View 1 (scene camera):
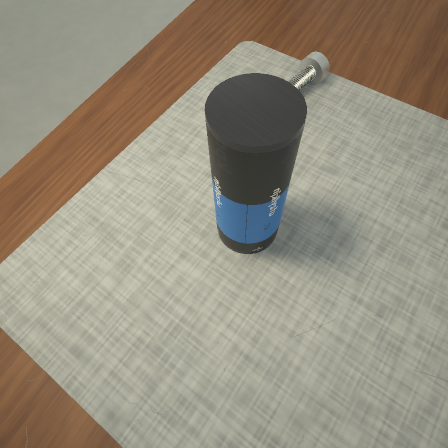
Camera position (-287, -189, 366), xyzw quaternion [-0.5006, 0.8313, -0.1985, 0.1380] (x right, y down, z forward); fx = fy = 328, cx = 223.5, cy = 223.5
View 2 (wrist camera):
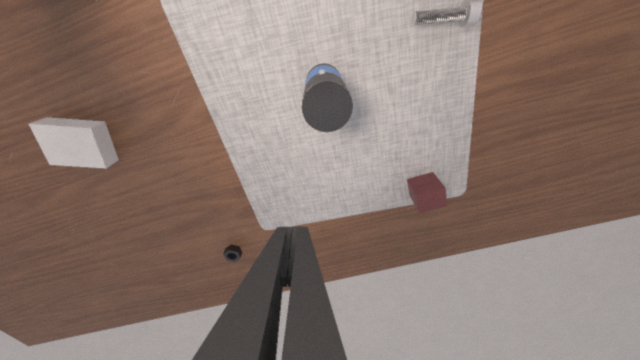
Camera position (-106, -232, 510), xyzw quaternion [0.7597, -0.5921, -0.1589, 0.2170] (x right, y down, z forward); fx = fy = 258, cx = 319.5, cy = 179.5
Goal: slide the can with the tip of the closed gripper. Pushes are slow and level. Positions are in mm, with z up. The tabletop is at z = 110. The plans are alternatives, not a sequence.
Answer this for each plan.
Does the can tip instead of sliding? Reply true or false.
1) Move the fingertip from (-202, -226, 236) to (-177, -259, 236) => true
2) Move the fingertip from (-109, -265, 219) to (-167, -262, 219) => true
